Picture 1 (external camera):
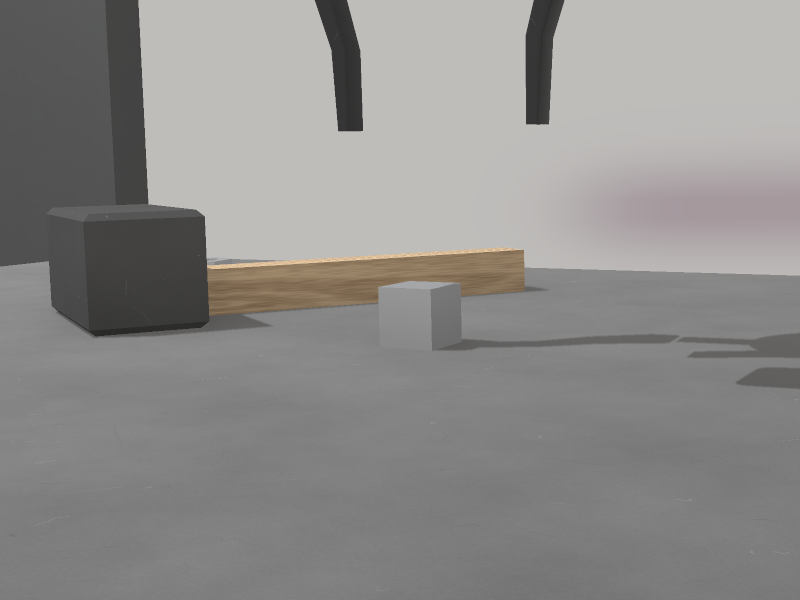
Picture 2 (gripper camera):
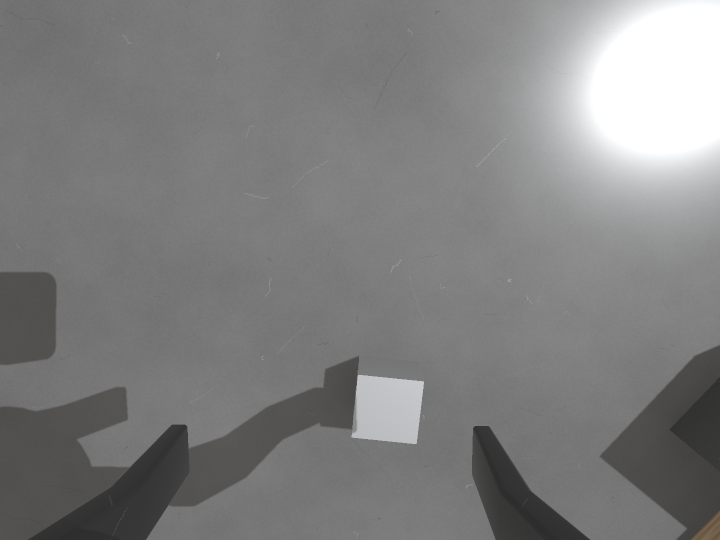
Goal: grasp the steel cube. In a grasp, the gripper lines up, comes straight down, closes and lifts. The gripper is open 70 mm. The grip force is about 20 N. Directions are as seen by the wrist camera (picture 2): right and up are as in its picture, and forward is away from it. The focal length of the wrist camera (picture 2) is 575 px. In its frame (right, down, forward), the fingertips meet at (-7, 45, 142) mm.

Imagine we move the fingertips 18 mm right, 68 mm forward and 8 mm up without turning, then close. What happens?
It's held firmly, and lifts cleanly.

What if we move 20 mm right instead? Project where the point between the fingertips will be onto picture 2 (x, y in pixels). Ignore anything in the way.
(411, 450)

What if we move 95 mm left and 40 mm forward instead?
(36, 410)

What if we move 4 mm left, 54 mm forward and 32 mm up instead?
(326, 307)

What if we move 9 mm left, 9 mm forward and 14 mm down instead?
(298, 493)

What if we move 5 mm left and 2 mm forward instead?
(308, 448)

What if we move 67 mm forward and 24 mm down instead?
(339, 459)
